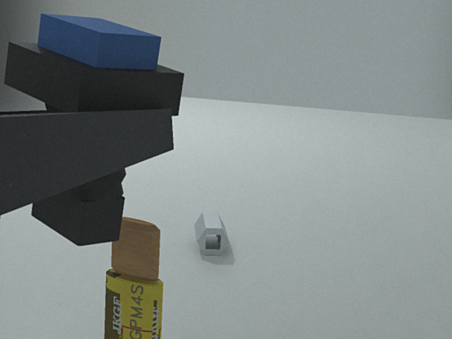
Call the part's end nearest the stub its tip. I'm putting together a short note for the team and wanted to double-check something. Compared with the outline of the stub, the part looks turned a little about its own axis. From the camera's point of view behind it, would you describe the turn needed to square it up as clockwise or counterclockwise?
Counterclockwise

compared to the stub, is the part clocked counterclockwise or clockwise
clockwise

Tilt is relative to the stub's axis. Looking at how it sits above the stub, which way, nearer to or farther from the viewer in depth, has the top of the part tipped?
Toward the viewer

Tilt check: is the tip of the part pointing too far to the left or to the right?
left

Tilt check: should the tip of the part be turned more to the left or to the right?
right

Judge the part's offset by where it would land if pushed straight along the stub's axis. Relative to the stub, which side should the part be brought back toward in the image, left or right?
Right

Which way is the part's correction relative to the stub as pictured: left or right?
Right

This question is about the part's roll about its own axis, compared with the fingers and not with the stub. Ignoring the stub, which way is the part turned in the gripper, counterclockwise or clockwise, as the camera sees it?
It's turned clockwise in the gripper.

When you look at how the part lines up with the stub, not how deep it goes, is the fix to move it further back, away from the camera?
Yes
